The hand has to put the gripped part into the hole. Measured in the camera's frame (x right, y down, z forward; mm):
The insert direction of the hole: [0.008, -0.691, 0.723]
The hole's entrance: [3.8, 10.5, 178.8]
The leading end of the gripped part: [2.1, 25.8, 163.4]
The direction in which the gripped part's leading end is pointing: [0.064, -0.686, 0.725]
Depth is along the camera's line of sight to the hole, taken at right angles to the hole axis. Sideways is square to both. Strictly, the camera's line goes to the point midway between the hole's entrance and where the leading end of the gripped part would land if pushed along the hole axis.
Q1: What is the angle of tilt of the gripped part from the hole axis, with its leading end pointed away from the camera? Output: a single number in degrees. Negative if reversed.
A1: 0
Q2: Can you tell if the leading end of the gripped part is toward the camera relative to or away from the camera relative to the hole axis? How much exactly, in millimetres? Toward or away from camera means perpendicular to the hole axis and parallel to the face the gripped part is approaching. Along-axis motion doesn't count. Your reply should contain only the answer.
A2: 0 mm
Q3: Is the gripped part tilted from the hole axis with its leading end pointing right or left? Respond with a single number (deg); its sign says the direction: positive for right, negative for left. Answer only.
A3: 3
